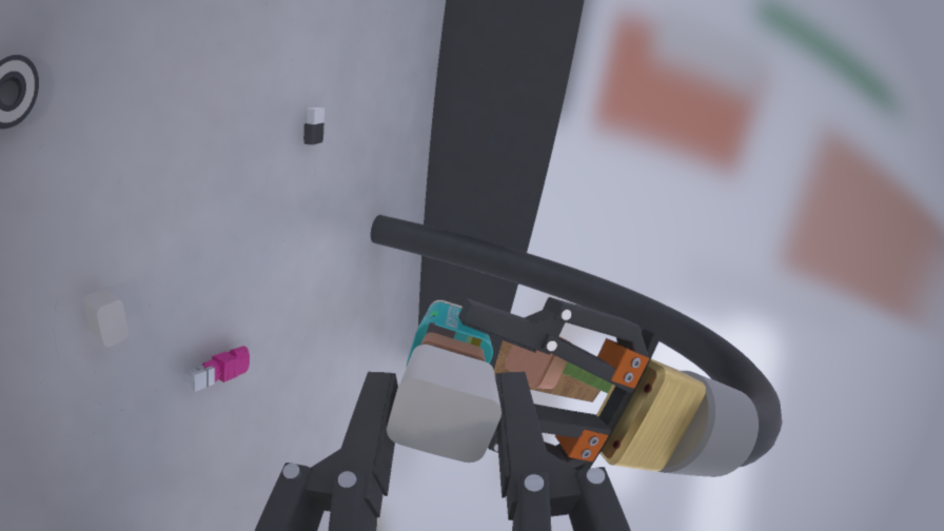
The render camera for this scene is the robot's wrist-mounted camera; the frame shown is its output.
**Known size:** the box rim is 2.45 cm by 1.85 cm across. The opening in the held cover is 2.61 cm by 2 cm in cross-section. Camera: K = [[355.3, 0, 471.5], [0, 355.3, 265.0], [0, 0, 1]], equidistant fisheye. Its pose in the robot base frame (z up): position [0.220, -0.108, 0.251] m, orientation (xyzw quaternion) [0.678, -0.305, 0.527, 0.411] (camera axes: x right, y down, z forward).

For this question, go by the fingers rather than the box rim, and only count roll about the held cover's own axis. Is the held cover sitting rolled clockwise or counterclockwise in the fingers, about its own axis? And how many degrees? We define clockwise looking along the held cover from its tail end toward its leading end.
Clockwise, 18.5°

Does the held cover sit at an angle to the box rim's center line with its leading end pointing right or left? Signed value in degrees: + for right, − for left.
0.0

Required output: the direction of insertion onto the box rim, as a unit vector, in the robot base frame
[0.50, -0.85, -0.14]

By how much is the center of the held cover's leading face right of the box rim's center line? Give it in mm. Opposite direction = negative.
0

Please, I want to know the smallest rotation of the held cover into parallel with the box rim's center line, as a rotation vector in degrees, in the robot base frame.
[-1, 0, -4]

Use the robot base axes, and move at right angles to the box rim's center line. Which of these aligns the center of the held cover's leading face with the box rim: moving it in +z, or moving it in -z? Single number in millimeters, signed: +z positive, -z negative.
0

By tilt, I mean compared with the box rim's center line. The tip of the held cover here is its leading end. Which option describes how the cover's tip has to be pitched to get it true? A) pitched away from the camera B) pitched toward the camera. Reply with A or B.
A

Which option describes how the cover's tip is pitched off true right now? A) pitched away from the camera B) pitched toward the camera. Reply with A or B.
B
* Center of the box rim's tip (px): (447, 372)
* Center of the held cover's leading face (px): (447, 382)
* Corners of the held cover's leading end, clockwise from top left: (416, 340), (497, 365), (476, 419), (399, 396)
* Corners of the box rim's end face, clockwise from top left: (422, 338), (487, 358), (471, 402), (408, 384)
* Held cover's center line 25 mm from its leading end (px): (443, 420)
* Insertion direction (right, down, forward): [-0.02, -0.05, 1.00]
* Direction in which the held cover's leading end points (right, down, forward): [-0.02, -0.12, 0.99]
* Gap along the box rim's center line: 10 mm
